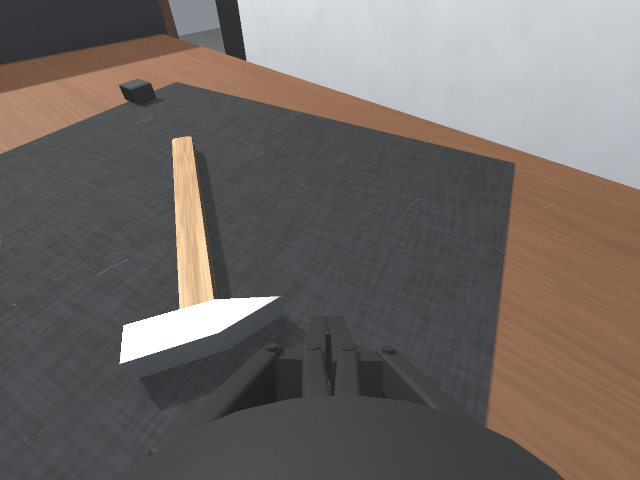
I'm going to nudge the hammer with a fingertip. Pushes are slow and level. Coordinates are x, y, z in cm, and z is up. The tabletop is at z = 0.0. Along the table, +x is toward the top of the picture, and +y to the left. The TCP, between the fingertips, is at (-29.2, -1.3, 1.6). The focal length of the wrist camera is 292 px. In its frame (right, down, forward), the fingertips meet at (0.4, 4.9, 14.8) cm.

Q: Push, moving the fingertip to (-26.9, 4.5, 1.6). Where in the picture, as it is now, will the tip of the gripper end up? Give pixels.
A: (222, 296)

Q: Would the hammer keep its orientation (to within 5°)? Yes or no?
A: No

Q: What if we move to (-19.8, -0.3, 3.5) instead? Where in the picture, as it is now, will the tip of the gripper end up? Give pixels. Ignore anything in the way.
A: (310, 191)
